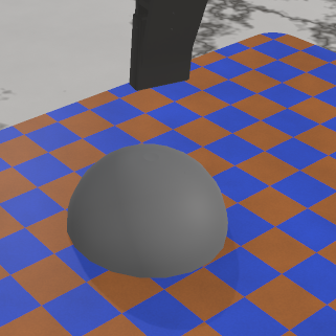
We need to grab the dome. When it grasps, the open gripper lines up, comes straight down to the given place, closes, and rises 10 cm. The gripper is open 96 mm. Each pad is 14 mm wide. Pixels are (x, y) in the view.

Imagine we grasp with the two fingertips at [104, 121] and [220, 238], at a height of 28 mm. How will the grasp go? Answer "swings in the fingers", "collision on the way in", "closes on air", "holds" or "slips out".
slips out
